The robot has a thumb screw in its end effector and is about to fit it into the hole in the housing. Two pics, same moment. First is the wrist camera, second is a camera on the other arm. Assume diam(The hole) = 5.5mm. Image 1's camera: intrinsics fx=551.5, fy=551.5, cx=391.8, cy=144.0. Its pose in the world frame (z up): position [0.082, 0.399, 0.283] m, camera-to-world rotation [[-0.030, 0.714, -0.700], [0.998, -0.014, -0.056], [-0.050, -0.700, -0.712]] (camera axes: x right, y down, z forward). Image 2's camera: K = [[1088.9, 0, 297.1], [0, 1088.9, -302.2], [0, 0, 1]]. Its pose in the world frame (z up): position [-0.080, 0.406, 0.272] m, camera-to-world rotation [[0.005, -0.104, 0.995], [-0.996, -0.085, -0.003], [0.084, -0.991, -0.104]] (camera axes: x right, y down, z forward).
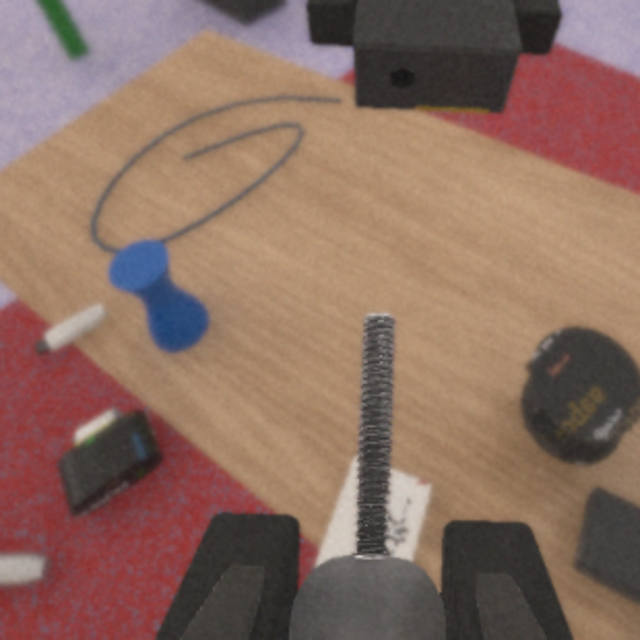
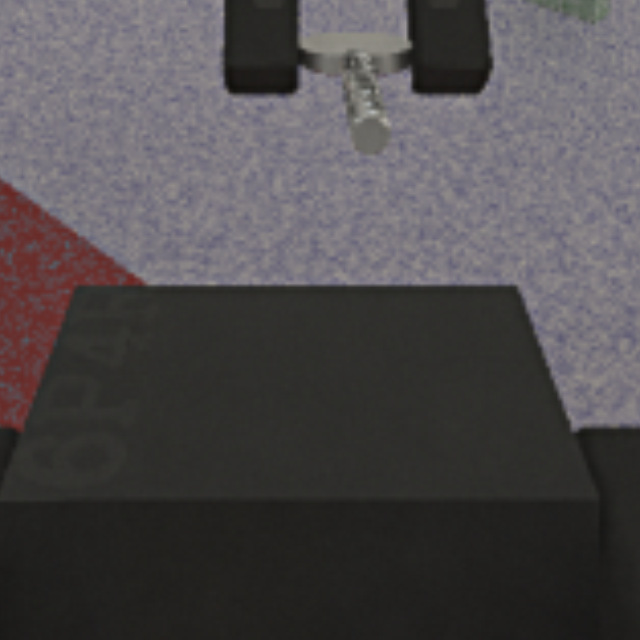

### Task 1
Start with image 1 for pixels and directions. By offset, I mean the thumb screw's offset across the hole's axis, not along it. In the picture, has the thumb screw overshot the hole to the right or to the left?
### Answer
It has overshot to the left.
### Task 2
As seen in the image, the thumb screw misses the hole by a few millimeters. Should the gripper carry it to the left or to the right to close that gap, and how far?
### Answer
To the right, 3 mm
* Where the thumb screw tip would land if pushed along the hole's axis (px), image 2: (417, 401)
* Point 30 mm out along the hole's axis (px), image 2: (358, 207)
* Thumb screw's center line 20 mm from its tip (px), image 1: (373, 476)
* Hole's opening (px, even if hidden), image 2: (382, 397)
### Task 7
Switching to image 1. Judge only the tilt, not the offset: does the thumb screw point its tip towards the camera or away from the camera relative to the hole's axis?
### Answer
Towards
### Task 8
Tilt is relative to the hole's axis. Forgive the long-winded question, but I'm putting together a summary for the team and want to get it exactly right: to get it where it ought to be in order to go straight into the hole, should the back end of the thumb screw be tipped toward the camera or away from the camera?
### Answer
Toward
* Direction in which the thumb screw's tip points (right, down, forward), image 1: [0.03, -0.81, 0.59]
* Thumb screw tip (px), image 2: (370, 135)
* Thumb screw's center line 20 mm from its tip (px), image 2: (360, 82)
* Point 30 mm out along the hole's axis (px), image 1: (399, 207)
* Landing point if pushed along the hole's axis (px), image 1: (389, 80)
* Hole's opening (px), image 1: (402, 80)
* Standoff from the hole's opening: 49 mm
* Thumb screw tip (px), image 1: (379, 318)
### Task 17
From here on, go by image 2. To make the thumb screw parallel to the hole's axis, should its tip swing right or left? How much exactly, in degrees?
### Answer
0°
